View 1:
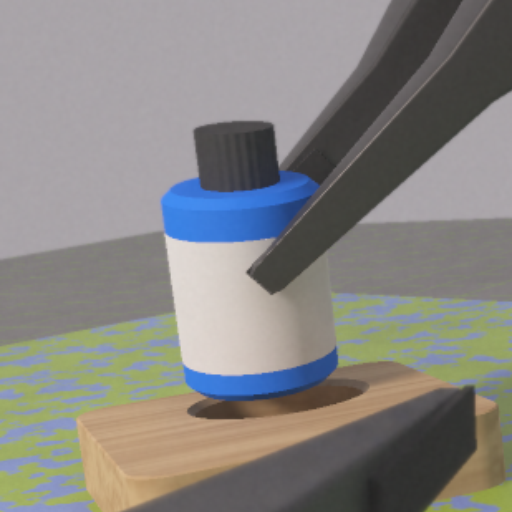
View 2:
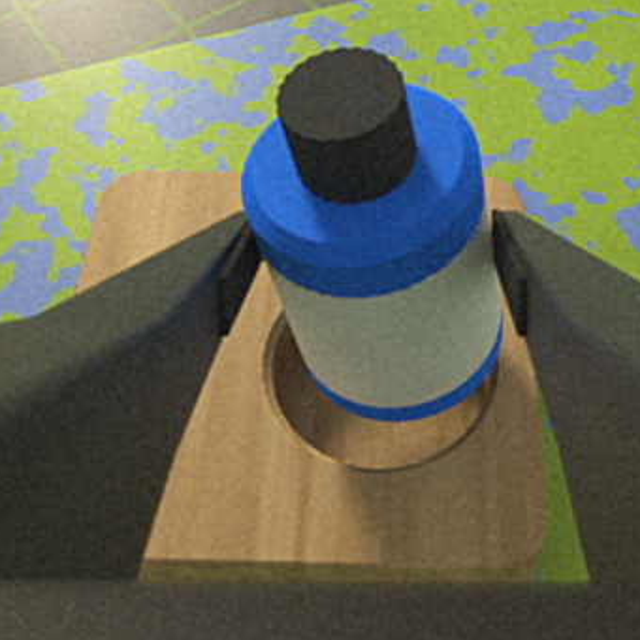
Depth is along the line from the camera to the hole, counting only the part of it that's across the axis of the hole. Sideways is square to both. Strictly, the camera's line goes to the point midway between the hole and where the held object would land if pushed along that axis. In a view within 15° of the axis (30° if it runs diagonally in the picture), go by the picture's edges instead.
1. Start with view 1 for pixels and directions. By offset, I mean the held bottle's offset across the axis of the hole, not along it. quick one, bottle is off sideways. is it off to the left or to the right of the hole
to the left
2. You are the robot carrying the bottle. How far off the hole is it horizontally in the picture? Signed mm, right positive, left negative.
-2.7 mm
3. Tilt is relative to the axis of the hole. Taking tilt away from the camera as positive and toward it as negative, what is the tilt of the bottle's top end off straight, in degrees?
-8°
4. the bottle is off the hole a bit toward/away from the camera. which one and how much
away, 3.1 mm
